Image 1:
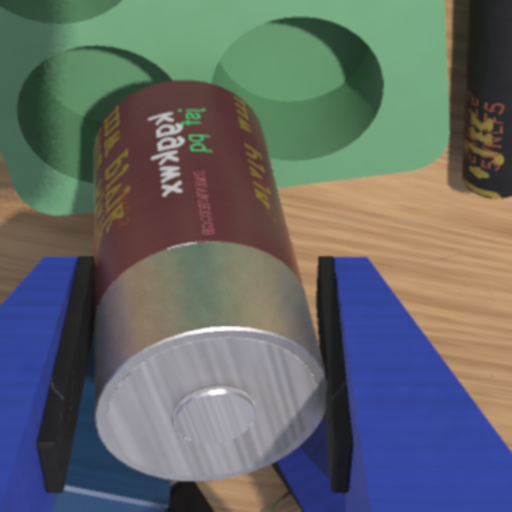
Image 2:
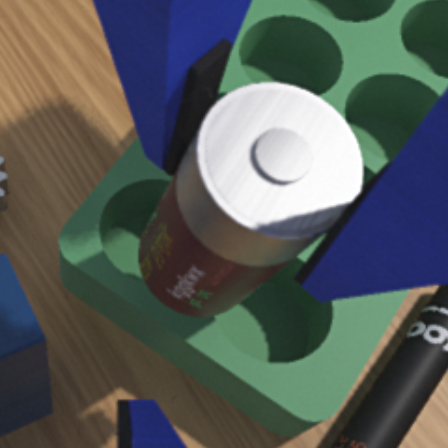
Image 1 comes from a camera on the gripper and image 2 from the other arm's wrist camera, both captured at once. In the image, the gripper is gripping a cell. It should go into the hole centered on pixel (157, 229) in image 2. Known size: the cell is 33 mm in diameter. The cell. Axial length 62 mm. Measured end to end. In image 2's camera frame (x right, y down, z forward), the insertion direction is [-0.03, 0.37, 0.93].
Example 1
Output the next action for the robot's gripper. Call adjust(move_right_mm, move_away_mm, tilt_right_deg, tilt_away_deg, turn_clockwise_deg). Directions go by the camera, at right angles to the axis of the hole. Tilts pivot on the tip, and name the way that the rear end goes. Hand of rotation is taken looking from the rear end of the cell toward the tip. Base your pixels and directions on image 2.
adjust(-13.1, 8.7, -7, 3, 0)
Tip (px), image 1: x=180, y=150
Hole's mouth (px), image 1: x=103, y=118
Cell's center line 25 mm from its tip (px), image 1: x=191, y=238
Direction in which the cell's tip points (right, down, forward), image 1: [-0.14, -0.56, 0.81]
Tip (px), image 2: x=197, y=259
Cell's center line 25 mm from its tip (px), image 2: x=224, y=225
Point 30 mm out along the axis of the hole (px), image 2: x=171, y=176
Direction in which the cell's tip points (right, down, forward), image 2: [-0.12, 0.28, 0.95]
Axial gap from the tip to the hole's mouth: 0.8 cm
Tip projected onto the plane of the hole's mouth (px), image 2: x=192, y=270
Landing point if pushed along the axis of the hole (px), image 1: x=182, y=127

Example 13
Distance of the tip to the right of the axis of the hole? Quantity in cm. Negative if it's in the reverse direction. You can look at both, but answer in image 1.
1.6

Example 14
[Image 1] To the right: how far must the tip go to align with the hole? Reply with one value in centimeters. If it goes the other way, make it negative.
-1.6
